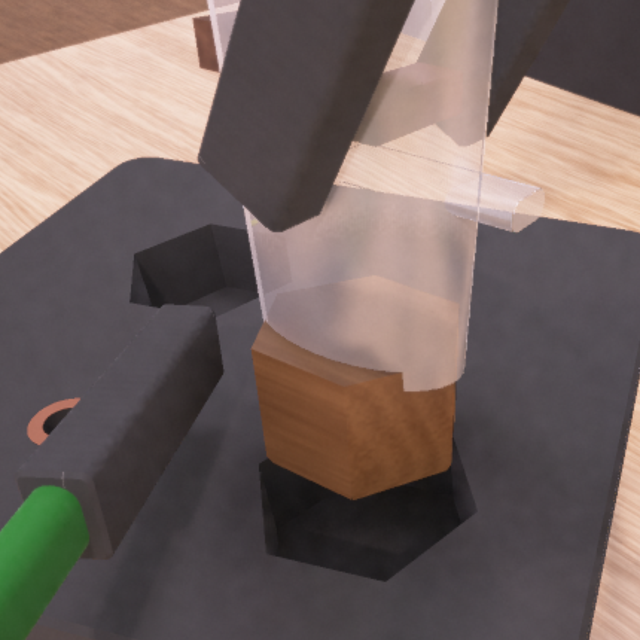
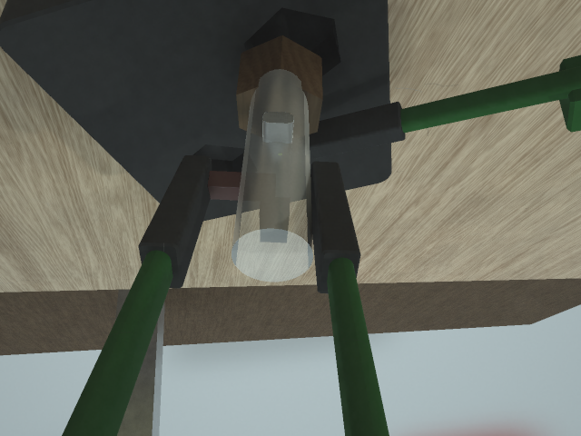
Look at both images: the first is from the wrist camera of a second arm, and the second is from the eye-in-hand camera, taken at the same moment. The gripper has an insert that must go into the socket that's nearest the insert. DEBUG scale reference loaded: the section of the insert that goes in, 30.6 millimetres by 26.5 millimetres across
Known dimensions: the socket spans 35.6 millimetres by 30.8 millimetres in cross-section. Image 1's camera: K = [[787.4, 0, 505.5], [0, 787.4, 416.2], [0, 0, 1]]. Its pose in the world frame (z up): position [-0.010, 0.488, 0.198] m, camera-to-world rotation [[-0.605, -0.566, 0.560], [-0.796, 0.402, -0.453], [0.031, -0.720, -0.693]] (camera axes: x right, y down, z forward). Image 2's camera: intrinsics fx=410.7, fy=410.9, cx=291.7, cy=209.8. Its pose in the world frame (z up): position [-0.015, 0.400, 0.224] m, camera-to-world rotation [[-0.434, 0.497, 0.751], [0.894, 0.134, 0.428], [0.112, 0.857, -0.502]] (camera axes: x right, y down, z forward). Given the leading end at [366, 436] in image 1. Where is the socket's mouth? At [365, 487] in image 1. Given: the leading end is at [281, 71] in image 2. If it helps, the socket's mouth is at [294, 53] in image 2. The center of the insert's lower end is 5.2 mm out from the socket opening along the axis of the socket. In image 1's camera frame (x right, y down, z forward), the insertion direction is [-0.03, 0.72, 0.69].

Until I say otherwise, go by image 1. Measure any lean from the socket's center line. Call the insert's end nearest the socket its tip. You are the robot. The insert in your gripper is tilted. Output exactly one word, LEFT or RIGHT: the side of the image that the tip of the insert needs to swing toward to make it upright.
RIGHT
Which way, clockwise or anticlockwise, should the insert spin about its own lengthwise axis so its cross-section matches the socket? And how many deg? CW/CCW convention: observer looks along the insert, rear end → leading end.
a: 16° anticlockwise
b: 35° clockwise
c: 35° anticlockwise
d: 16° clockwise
a
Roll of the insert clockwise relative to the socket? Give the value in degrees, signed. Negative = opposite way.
16
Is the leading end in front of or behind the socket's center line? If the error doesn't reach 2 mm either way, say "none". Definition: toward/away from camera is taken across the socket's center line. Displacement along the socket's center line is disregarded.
behind
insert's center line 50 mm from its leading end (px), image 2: [275, 195]
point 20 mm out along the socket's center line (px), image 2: [301, 94]
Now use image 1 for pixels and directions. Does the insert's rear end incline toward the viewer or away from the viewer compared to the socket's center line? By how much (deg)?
away, 7°
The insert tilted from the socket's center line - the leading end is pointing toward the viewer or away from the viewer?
toward
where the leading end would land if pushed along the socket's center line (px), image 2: [279, 60]
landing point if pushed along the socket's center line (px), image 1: [369, 459]
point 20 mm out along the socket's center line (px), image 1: [352, 389]
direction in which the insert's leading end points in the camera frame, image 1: [-0.07, 0.80, 0.59]
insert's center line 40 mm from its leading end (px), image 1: [354, 180]
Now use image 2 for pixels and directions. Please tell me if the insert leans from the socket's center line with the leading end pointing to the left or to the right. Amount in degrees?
right, 8°
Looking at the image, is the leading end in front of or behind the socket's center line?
behind
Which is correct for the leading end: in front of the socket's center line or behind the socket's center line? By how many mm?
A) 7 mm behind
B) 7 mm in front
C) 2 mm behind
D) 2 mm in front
C
